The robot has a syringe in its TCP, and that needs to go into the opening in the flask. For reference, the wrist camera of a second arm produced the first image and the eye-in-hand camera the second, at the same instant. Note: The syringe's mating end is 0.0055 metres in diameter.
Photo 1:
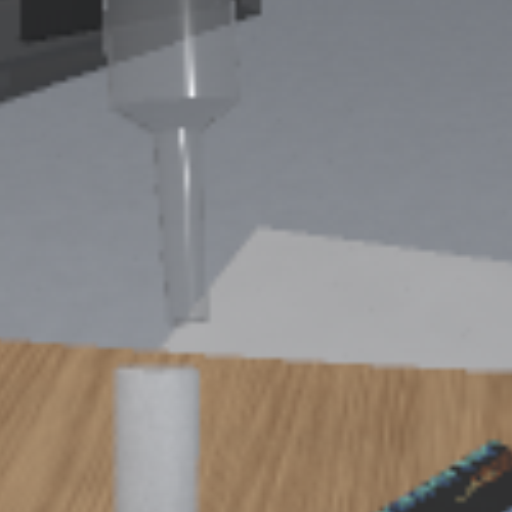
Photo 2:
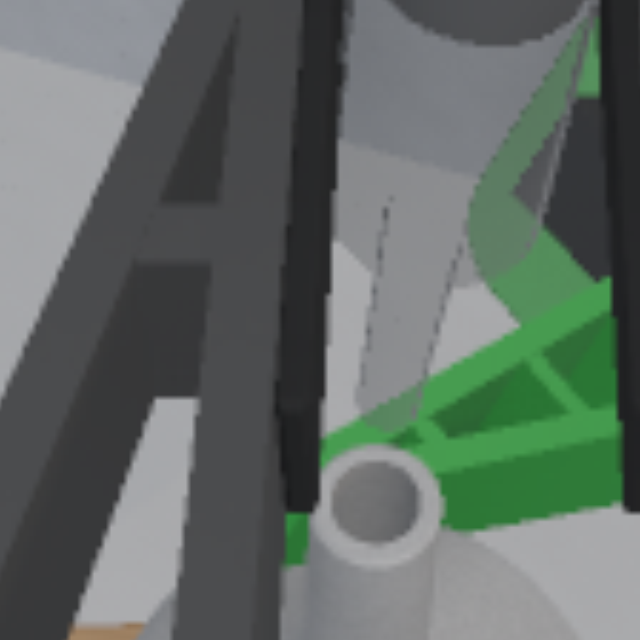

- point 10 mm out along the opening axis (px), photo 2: (381, 421)
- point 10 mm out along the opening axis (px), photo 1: (156, 278)
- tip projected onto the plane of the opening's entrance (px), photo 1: (186, 369)
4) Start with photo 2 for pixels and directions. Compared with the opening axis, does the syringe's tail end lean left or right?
right
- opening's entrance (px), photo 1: (157, 367)
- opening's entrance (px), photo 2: (375, 501)
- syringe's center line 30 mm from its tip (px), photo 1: (171, 48)
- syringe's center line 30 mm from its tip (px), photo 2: (444, 128)
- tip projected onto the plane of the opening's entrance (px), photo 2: (384, 444)
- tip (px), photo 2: (387, 403)
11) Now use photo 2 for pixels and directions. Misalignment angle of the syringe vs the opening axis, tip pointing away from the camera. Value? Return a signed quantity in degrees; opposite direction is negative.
0
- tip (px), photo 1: (186, 321)
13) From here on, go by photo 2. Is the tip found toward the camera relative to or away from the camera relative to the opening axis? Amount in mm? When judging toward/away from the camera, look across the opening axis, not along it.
away, 4 mm
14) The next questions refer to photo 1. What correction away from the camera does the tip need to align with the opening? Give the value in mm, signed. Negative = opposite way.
3
